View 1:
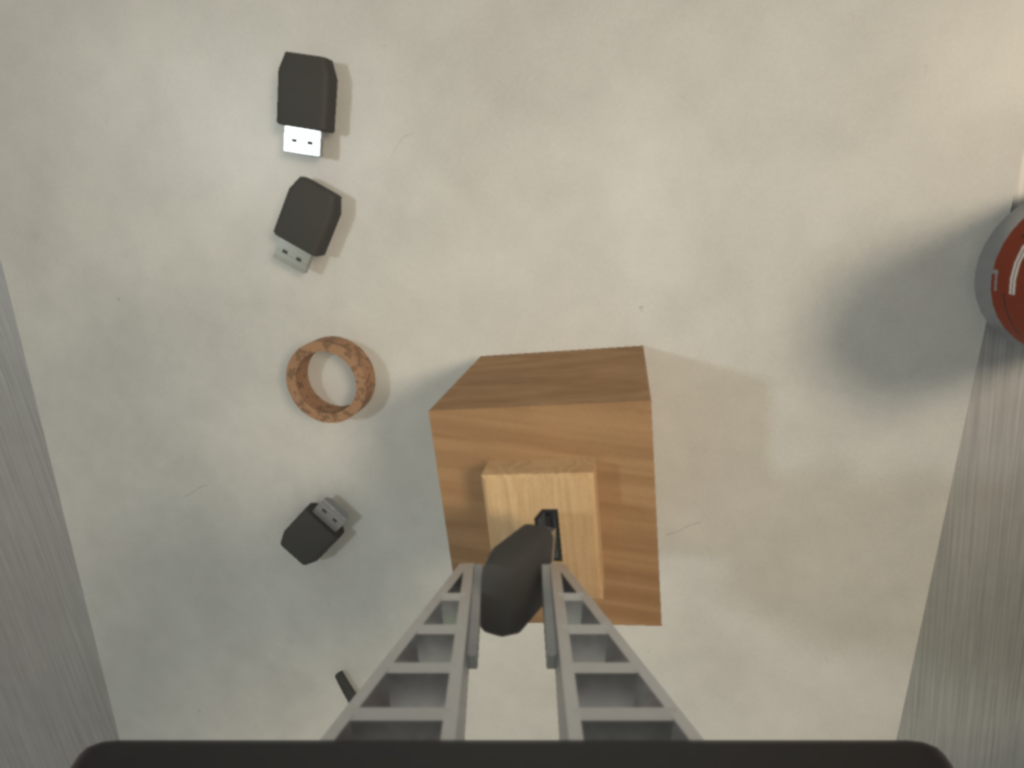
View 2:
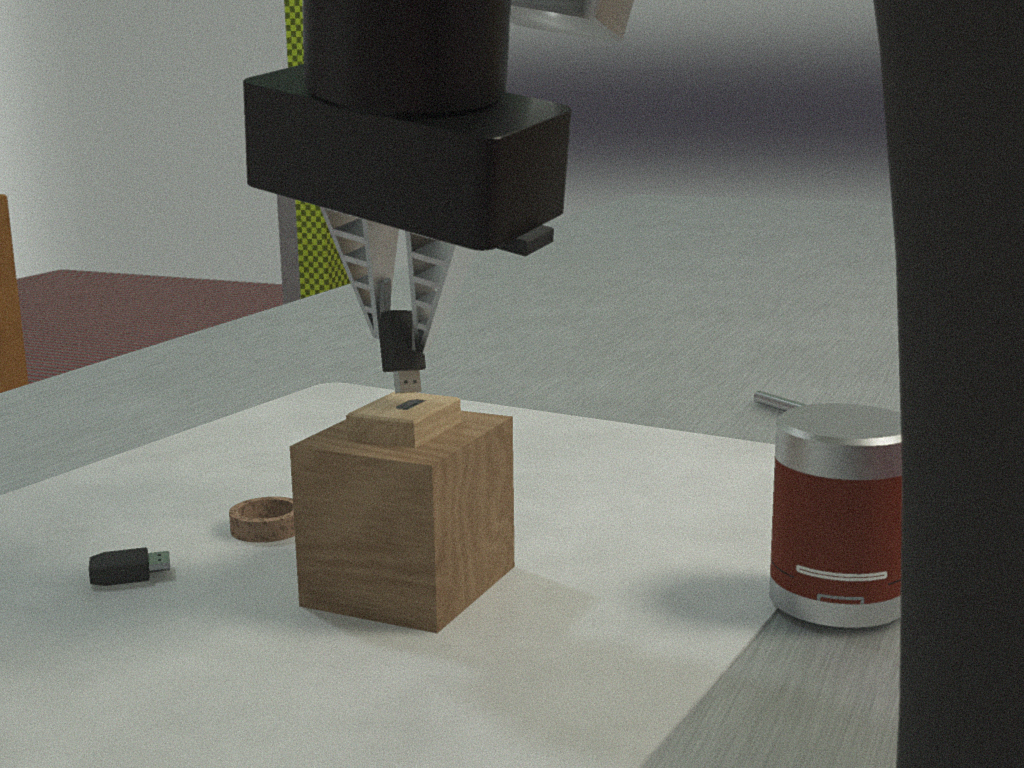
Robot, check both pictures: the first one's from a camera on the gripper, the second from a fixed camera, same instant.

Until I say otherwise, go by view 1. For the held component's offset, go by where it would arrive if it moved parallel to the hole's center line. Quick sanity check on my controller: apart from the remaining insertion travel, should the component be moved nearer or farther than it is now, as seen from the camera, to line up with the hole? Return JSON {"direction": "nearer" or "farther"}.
{"direction": "nearer"}
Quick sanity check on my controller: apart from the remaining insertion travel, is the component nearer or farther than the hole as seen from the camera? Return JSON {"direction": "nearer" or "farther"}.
{"direction": "farther"}
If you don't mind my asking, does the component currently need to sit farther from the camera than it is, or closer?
closer
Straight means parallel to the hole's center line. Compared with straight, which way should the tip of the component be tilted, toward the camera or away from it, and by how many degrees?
Toward the camera, 9°
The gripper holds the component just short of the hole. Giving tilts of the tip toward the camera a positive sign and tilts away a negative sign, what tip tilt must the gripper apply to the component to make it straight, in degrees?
+9°
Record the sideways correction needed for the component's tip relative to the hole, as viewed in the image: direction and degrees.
Left, 15°
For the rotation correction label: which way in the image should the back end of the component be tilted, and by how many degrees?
Right, 15°
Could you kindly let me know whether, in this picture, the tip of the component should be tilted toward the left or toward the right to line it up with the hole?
The tip should be tilted toward the left.
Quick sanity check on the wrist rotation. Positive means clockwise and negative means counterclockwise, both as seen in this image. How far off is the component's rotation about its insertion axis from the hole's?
7°
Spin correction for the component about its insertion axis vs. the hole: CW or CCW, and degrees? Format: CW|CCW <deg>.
CCW 7
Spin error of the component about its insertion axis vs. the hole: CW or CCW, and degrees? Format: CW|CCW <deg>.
CW 7
